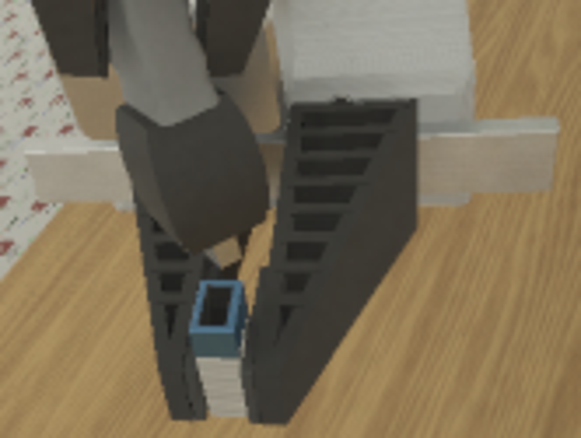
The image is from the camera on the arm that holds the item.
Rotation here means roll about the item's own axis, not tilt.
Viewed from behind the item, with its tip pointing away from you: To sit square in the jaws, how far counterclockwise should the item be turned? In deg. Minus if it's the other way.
-19
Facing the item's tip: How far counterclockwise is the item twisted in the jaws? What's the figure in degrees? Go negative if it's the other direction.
-19
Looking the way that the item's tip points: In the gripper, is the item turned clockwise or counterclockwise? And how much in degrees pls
counterclockwise, 19 degrees
